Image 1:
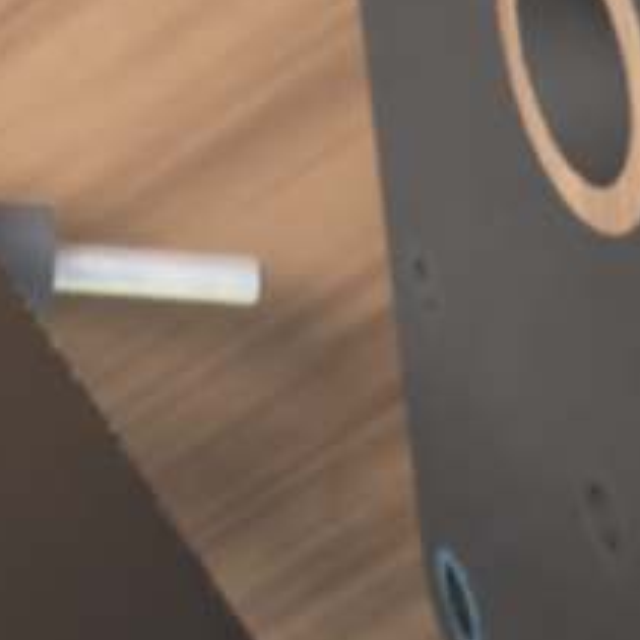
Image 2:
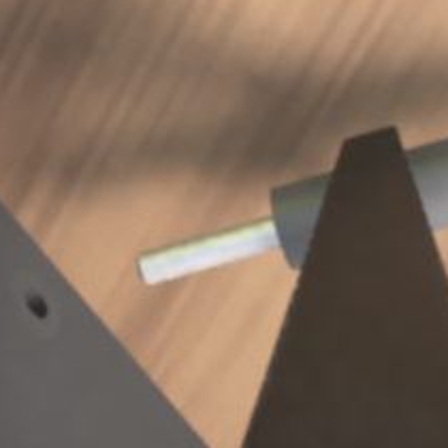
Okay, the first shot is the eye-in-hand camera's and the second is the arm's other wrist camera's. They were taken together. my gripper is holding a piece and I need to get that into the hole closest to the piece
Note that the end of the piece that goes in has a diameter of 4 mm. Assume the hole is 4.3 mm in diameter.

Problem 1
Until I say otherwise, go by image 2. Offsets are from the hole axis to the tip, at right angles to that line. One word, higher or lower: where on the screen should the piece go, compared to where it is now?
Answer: higher
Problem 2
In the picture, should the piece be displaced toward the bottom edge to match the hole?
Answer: No
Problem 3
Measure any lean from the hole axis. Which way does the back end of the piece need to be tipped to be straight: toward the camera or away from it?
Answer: The back end needs to be tipped toward the camera.
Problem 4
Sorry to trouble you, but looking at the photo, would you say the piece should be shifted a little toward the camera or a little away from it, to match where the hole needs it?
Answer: toward
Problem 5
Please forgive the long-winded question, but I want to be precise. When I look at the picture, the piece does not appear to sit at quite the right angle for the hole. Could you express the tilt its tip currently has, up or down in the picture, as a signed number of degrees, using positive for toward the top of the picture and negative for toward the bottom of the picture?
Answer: +16°
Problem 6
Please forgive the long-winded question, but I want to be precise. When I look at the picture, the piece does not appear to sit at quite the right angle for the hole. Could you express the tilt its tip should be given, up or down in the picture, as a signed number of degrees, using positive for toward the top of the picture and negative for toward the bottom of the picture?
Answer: -16°
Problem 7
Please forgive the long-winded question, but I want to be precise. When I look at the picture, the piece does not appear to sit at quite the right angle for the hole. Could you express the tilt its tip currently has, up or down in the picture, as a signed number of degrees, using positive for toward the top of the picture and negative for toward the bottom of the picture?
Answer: +16°
